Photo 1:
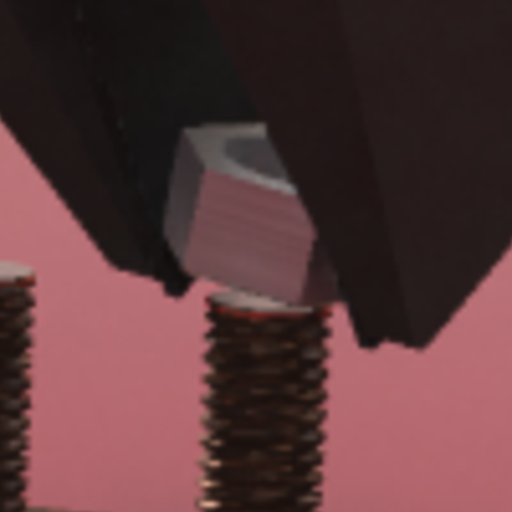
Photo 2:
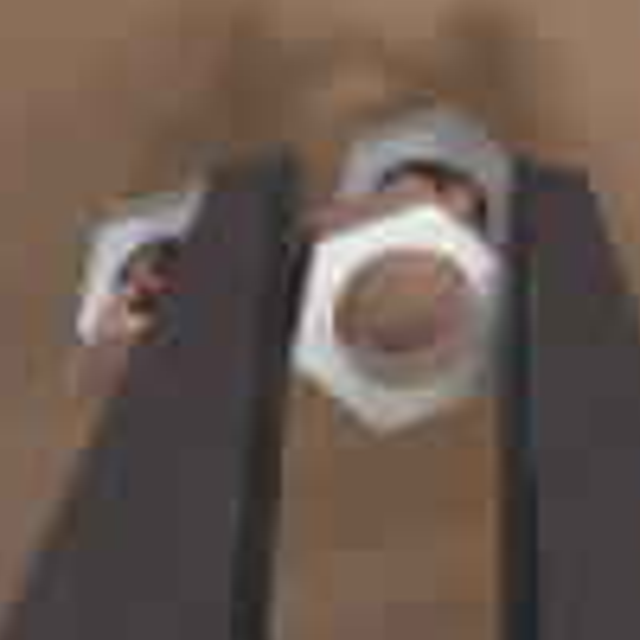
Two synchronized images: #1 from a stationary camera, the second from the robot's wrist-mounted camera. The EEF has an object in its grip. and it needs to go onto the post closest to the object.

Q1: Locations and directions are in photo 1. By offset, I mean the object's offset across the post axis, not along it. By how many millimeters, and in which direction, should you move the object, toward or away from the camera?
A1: 1.3 mm toward the camera

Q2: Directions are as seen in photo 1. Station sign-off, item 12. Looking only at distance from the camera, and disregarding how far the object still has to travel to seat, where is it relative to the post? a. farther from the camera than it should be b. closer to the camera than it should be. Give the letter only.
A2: a

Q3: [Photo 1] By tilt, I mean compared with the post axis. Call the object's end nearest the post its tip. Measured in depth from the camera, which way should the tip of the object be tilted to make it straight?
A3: Toward the camera

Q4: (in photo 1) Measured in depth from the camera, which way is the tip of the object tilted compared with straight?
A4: Away from the camera

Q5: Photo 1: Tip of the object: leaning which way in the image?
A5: Left

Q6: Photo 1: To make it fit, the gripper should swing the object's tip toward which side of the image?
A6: Right

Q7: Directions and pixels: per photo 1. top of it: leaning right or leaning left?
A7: right
